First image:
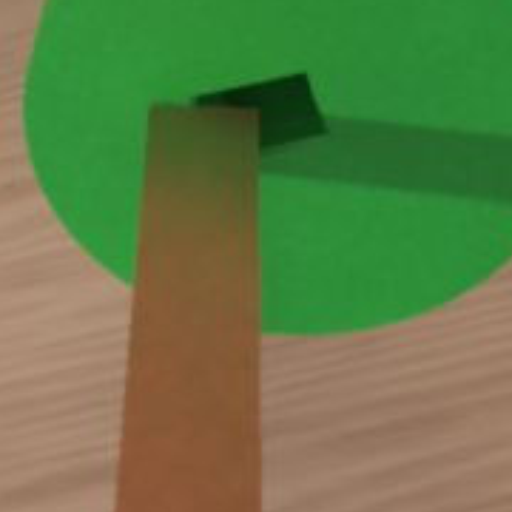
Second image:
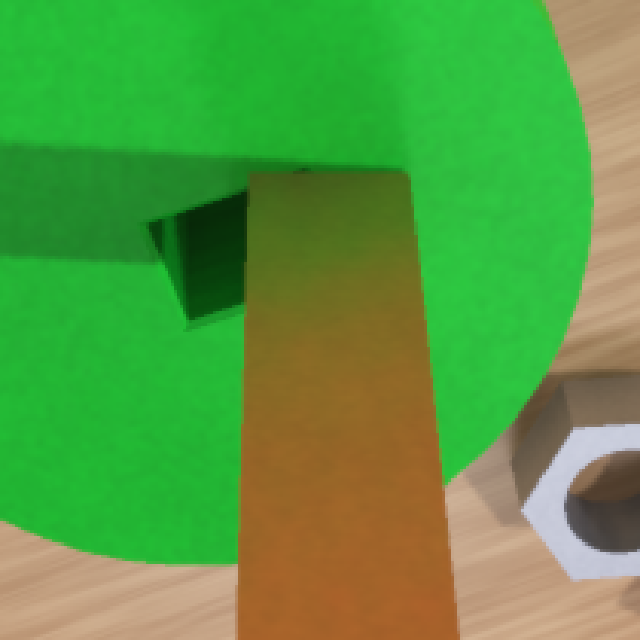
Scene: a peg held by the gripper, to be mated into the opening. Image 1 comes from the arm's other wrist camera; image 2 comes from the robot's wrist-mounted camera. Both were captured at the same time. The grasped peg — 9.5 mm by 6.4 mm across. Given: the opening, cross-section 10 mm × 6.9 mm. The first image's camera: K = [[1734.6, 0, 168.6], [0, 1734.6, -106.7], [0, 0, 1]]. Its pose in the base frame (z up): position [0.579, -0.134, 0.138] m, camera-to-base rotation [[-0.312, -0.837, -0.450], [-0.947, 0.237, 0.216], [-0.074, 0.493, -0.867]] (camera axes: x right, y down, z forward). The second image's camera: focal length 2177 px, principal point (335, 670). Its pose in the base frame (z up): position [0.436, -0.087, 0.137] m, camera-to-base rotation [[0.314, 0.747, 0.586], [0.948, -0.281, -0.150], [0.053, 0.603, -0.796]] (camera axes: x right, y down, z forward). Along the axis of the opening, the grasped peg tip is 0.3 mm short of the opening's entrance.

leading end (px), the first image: (202, 136)
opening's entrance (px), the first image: (261, 118)
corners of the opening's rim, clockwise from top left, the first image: (194, 99), (305, 75), (327, 137), (218, 160)
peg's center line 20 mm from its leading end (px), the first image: (196, 292)
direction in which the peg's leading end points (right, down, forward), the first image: [0.04, -0.48, 0.87]
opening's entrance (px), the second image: (245, 251)
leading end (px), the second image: (329, 222)
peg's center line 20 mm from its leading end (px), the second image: (335, 393)
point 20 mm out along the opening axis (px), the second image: (252, 420)
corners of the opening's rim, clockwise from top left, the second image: (146, 227), (305, 174), (341, 274), (187, 324)
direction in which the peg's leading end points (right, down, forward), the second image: [-0.02, -0.61, 0.79]
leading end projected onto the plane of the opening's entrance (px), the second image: (328, 219)
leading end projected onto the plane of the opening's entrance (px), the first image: (203, 133)
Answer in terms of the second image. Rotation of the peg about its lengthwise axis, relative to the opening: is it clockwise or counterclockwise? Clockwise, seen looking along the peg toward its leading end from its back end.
clockwise
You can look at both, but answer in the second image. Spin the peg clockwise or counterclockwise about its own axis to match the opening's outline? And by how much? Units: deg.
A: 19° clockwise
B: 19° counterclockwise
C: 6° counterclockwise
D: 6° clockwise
B
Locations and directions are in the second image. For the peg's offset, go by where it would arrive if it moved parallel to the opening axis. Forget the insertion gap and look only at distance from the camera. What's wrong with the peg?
Too close to the camera.
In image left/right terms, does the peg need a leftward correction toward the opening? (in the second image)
Yes
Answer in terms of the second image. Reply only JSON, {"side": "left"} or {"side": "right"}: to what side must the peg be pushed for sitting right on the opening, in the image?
{"side": "left"}
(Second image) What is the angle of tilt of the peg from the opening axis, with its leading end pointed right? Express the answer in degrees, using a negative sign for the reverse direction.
2
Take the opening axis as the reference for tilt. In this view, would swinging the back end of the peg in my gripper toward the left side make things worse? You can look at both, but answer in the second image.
Yes
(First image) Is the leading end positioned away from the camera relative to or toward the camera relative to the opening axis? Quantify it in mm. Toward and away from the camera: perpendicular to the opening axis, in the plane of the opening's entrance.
2.1 mm away
